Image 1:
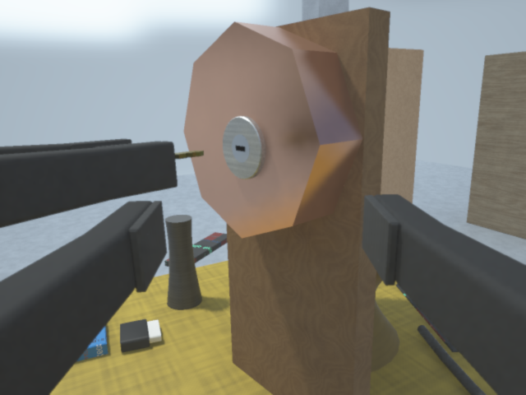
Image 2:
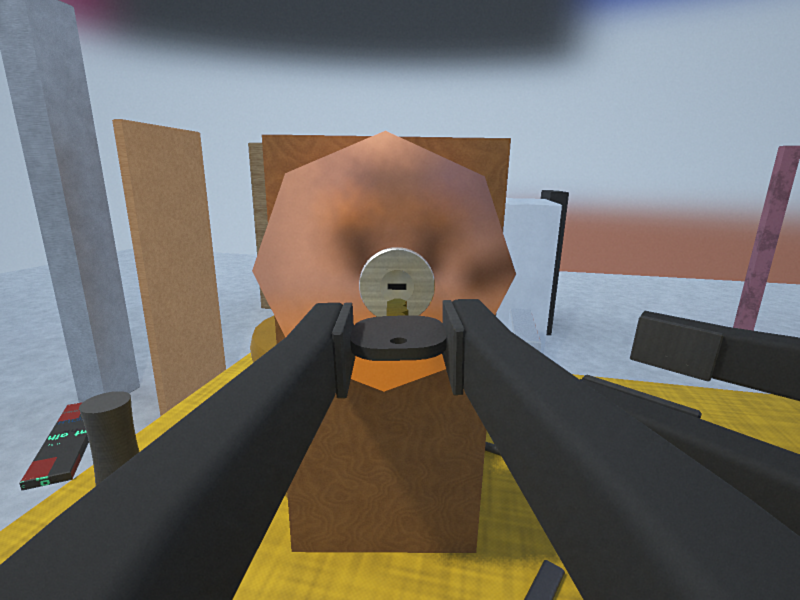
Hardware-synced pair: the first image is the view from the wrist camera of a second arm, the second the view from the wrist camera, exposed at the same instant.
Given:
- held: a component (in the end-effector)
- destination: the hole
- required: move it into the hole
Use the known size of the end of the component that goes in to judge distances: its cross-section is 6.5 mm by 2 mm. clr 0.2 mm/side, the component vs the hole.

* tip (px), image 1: (202, 152)
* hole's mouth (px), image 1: (240, 148)
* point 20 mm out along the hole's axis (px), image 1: (202, 153)
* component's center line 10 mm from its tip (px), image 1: (181, 155)
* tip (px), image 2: (397, 301)
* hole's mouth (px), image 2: (397, 286)
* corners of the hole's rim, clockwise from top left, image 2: (387, 283), (406, 283), (406, 289), (387, 289)
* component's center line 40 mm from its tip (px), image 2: (398, 350)
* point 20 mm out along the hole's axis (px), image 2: (397, 302)
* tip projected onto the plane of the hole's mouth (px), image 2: (397, 286)
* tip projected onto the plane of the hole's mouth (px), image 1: (240, 148)
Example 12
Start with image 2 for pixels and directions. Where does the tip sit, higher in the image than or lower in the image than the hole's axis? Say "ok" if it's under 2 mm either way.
ok
